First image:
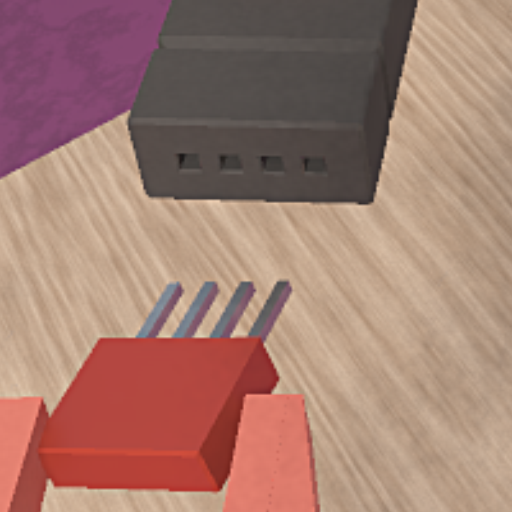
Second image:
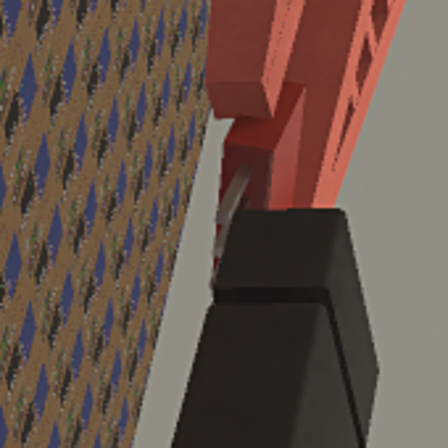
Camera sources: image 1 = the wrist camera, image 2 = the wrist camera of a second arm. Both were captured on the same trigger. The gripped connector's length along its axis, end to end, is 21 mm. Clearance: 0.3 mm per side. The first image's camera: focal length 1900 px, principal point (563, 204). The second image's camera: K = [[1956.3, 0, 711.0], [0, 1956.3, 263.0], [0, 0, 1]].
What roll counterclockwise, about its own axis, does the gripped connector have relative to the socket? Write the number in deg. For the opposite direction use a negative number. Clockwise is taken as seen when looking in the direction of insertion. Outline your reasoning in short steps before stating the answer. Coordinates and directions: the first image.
Across its tip, its midline runs from (171, 286) to (290, 285)
Matched to the socket, that would run from (167, 275) to (294, 297)
So it's rolled about 13° counterclockwise
So: 13
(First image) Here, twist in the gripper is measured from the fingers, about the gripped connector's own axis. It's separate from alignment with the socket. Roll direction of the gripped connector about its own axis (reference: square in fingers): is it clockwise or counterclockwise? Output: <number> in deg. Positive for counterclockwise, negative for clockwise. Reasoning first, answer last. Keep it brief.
Across its tip, its midline runs from (171, 286) to (290, 285)
Square in the fingers, that would run from (167, 275) to (294, 296)
So it's rolled about 13° counterclockwise
So: 13
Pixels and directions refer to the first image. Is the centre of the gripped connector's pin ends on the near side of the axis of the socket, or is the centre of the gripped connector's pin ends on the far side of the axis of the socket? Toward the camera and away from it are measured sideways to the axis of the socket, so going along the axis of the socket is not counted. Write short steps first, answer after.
The first image: tip at (230, 286), socket at (250, 164)
The second image: tip at (217, 269), socket at (309, 292)
Let g be the gap along the axis, d the offset away from the first image's camera, and s the offset to the right in the first image
s ≈ 1.1 mm
In the first image it looks 10.3 mm out along the axis: 0.7 g + 0.71 d = 10.3
In the second image it looks 0.4 mm out along the axis: 0.72 g - 0.43 d + 0.54 s = 0.4
Solving: g = 5.3 mm, d = 9.3 mm
So: Far side
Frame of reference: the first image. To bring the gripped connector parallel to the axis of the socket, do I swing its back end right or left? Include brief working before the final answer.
Tip at (230, 286)
20 mm back along its center line: (128, 462)
If it were straight, that would be at (176, 474)
The difference has a component of 49.2 px left
At about 13.27 px/mm, that's 49.2 / 13.27 = 3.7 mm
Its back end leans asin(3.7 / 20) = 11° that way, so its tip points right
So: Right
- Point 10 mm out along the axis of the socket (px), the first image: (225, 250)
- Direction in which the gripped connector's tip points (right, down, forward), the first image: [0.26, -0.64, 0.72]
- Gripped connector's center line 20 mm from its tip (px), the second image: (272, 151)
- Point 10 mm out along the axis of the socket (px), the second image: (326, 211)
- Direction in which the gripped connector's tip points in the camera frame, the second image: [-0.05, 0.55, -0.83]
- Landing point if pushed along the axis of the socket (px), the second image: (205, 312)
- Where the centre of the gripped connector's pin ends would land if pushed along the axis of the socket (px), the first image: (242, 242)
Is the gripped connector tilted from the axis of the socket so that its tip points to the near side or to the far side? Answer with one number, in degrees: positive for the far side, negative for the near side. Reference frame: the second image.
-9
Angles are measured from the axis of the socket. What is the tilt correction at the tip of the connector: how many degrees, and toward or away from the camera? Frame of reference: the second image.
9° away from the camera
